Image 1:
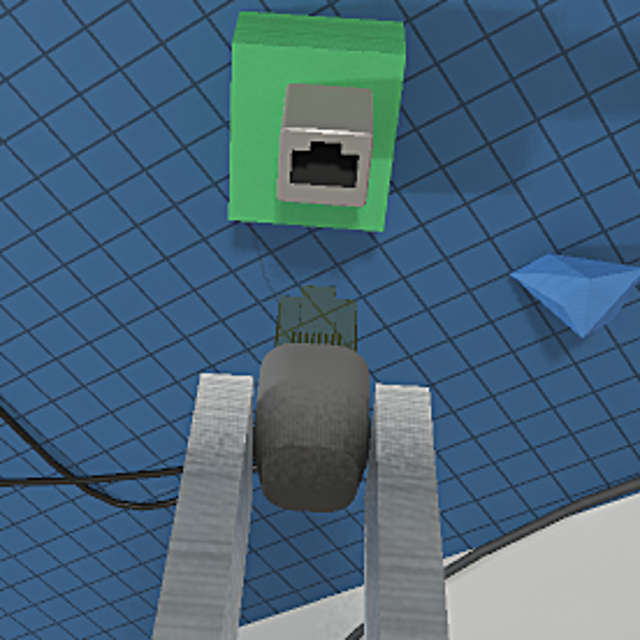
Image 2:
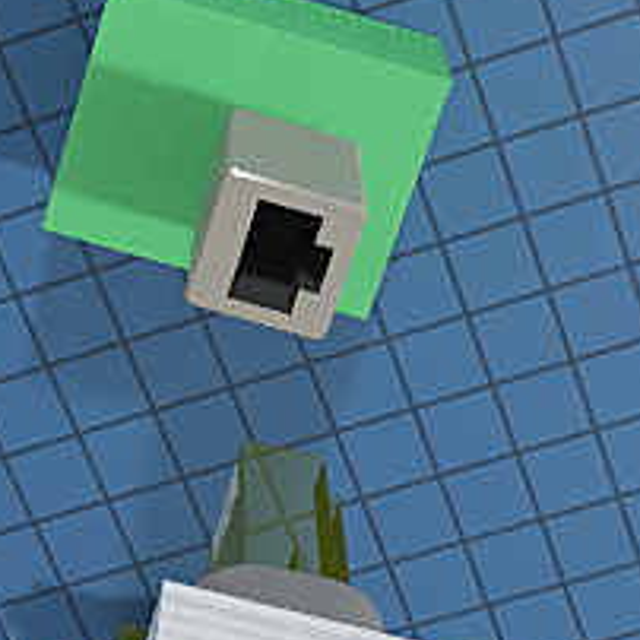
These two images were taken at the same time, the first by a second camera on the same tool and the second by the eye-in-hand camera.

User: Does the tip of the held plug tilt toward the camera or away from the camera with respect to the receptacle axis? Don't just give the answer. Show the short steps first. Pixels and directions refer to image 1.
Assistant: If it were straight, the held plug would be seen about 41° from end-on
It's seen about 38° from end-on
Its rear end leans 41 - 38 = 3° toward the camera, so its tip points away from the camera
So: Away
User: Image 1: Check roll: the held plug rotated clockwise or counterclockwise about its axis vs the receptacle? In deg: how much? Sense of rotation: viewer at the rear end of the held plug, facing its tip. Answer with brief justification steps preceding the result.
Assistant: Across its tip, its midline runs from x=279, y=311 to x=355, y=316
Matched to the receptacle, that would run from x=279, y=311 to x=355, y=317
So it's rolled about 2° counterclockwise
So: Counterclockwise, 2°
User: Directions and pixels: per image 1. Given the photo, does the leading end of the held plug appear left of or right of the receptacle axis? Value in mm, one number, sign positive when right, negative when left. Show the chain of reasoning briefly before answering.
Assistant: Tip at x=317, y=314, receptacle at x=324, y=169
Gap along the axis ≈ 40.1 mm
Pushed straight in, it lands at x=325, y=170
Its miss has a component of 1.1 px right
Scale that way ≈ 5.42 px/mm
Offset = 1.1 / 5.42 = 0.2 mm
So: 0.2
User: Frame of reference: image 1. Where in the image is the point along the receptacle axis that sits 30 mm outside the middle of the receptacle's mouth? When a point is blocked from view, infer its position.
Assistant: x=318, y=270
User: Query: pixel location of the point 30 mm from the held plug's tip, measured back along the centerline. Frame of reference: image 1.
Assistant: x=310, y=463
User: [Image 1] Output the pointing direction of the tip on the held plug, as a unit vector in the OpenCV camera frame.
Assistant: [0.07, -0.52, 0.85]
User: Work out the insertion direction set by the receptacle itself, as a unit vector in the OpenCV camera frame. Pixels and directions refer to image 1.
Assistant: [0.07, -0.56, 0.83]
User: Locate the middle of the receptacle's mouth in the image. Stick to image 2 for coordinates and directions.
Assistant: x=274, y=257
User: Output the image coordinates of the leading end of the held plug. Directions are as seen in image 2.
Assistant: x=265, y=506
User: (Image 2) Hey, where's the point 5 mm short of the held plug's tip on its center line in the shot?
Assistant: x=266, y=550
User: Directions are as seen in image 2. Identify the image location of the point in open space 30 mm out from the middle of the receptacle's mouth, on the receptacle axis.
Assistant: x=270, y=427
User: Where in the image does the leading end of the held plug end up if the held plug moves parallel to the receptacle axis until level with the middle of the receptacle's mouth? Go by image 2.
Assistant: x=272, y=258
